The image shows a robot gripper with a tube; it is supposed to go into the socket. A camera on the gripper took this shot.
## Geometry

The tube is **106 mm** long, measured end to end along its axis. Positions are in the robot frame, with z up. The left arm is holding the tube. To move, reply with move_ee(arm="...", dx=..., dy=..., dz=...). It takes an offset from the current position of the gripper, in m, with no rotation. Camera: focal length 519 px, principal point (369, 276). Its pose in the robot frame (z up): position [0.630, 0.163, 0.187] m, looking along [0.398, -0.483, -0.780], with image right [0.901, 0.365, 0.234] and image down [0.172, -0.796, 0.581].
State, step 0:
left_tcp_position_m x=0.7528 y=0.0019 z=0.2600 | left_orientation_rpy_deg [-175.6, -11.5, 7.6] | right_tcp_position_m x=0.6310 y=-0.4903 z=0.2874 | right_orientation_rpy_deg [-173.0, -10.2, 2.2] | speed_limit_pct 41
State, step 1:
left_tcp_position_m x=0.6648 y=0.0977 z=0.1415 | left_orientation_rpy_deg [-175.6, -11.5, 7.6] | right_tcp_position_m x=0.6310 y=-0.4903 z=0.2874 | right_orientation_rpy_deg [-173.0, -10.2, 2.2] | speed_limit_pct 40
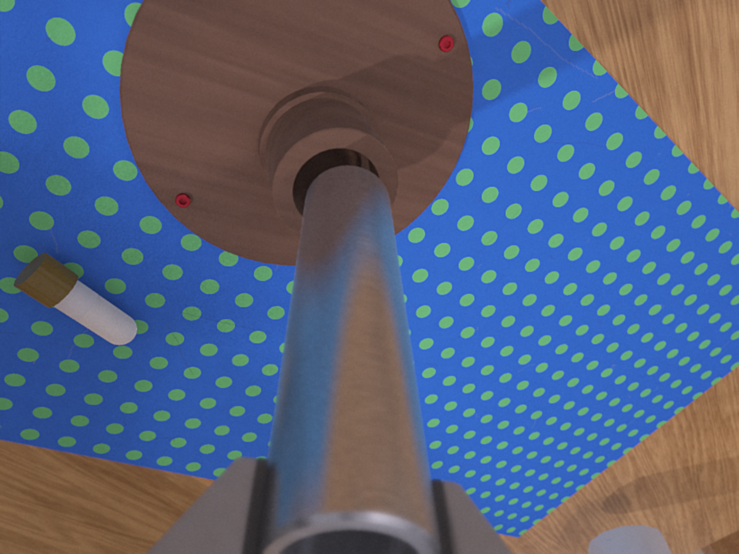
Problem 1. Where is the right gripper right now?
x=0.6310 y=-0.4903 z=0.2874
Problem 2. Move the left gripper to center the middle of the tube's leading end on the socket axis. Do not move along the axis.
move_ee(arm="left", dx=-0.0007, dy=-0.0011, dz=0.0000)
